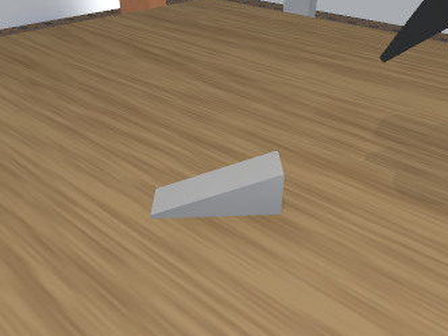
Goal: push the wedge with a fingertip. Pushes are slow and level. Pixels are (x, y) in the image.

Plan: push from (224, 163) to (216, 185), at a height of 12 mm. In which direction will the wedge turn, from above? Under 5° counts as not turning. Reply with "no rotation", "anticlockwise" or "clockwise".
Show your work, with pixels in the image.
In the image, it goes mostly down.
The center of mass is at (233, 189).
The push's line passes left of the center of mass.
Pushing down, left of the center of mass, turns it counterclockwise.
Answer: anticlockwise
